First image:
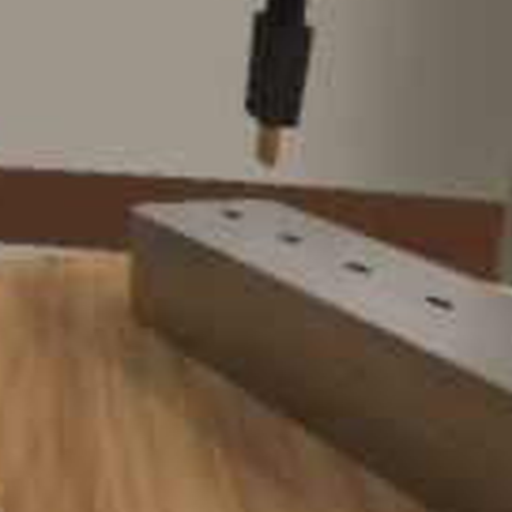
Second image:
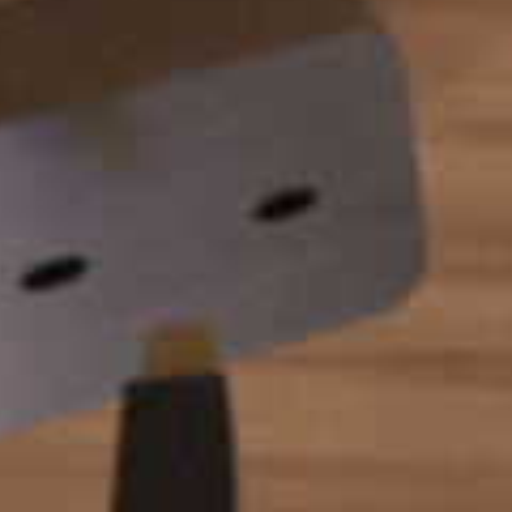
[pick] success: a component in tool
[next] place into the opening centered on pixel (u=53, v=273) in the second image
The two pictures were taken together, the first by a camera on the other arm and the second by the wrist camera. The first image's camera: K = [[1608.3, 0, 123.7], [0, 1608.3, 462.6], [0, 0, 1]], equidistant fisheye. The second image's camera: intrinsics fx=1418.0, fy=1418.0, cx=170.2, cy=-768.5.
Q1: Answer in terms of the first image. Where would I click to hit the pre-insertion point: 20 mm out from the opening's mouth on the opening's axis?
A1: (295, 120)
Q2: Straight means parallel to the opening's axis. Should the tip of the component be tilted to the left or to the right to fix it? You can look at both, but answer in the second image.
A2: The tip should be tilted to the left.
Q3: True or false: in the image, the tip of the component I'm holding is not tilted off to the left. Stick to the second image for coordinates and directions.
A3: True
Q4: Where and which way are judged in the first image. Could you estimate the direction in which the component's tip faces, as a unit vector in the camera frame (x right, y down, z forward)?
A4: [-0.09, 0.84, 0.54]
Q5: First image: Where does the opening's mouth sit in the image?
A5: (290, 239)
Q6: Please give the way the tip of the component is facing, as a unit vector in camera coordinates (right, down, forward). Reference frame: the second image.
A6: [0.02, -0.03, 1.00]
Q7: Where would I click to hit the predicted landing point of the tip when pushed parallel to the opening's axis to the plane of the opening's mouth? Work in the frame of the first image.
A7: (262, 228)
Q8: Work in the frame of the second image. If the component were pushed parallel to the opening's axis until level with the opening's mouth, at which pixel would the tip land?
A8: (151, 239)
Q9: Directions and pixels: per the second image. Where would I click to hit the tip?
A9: (180, 334)
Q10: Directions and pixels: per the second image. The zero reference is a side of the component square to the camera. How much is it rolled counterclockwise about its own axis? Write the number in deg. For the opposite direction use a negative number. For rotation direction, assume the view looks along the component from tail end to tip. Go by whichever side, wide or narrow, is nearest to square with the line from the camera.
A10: 8
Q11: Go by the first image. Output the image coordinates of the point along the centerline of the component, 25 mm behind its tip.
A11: (283, 21)
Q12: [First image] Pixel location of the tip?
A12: (265, 160)
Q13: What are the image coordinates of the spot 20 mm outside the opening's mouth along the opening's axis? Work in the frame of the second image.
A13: (90, 454)
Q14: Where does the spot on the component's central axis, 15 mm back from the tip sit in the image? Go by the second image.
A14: (177, 490)
